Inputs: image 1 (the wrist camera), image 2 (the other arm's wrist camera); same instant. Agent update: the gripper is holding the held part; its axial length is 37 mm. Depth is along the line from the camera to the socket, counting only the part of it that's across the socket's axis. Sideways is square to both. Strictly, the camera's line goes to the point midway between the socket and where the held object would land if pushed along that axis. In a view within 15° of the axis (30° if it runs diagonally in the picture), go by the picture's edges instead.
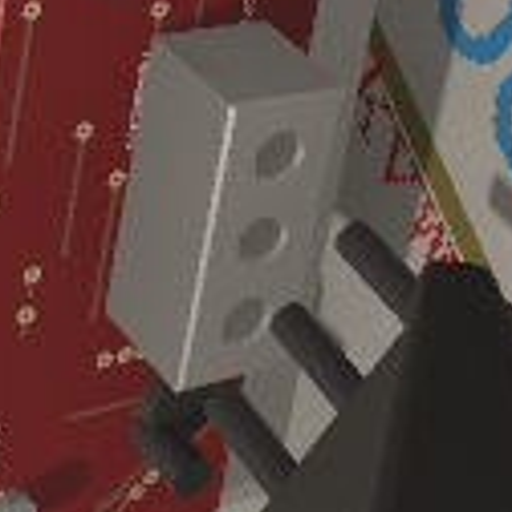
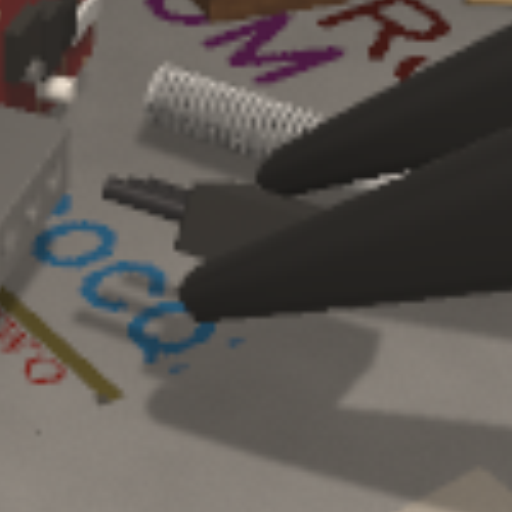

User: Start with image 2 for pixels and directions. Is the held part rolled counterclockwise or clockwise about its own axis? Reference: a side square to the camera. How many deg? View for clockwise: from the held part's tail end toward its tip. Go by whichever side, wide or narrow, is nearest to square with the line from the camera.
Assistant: 5 deg counterclockwise

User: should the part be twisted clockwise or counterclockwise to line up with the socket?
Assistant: counterclockwise

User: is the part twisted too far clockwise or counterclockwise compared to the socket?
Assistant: clockwise

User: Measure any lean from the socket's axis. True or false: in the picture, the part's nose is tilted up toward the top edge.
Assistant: True

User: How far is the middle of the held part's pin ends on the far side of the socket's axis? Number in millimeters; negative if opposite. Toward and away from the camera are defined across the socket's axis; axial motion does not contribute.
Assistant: -2

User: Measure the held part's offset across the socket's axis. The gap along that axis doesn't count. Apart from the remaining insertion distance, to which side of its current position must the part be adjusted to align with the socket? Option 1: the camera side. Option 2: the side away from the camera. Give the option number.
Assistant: 2

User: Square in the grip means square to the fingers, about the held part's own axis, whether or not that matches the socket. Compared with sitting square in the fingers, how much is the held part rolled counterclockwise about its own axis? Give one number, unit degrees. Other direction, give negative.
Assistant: -32

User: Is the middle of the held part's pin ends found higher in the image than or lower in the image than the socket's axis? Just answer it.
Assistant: higher

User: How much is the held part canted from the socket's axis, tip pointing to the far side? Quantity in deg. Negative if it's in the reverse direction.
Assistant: 4
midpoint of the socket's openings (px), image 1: (262,241)
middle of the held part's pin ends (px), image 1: (287,318)
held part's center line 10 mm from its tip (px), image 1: (357,402)
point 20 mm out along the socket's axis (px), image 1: (400,375)
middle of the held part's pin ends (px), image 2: (127,187)
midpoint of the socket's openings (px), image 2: (33,209)
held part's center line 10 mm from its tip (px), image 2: (196,210)
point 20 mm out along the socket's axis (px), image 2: (172,246)
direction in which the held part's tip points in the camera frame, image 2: [-0.87, -0.32, 0.38]
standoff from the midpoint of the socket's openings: 13 mm
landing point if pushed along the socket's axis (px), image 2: (39,165)
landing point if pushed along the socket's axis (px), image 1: (204,235)
